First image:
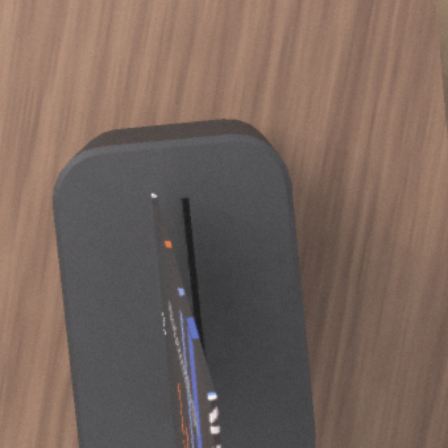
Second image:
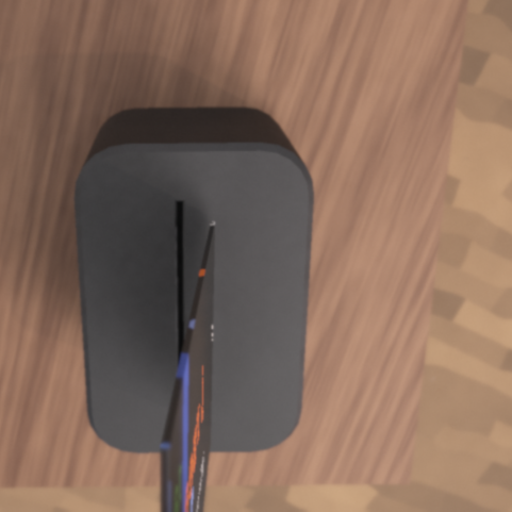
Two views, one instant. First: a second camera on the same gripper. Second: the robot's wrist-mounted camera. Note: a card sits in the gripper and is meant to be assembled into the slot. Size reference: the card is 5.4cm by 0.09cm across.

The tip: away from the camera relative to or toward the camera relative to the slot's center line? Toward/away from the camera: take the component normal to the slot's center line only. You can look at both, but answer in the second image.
away

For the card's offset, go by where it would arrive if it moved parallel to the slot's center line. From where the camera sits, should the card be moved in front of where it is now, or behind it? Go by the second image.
in front

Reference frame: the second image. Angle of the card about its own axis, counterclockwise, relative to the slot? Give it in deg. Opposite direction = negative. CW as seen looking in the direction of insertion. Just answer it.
-1

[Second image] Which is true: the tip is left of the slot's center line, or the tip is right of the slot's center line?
right

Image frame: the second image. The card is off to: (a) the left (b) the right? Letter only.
b

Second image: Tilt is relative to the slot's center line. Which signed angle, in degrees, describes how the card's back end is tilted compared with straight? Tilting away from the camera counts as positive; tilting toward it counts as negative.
-6°

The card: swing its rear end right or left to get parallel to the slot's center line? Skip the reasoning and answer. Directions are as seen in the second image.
right

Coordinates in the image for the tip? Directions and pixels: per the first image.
[164, 314]

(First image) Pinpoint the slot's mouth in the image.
[197, 321]

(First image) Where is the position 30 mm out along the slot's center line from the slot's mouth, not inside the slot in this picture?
[199, 374]

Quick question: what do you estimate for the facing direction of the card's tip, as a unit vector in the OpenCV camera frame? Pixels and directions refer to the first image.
[-0.03, -0.14, 0.99]

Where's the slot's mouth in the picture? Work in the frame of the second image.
[180, 313]

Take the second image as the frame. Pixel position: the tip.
[210, 336]

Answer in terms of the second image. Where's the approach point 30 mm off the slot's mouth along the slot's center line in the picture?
[182, 387]

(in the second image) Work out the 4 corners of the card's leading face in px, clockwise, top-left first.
[210, 227], [215, 227], [210, 436], [207, 436]

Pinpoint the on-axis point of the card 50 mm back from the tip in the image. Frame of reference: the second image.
[192, 469]

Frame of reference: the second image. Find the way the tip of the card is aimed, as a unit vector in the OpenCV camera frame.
[0.11, -0.23, 0.97]

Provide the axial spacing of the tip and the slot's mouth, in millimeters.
5 mm

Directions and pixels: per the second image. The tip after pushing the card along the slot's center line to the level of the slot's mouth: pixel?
[209, 326]

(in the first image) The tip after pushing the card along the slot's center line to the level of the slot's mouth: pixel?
[165, 307]

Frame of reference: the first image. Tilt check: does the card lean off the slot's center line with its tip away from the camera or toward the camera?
toward

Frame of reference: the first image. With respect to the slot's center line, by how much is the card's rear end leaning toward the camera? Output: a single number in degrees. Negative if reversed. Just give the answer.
-5
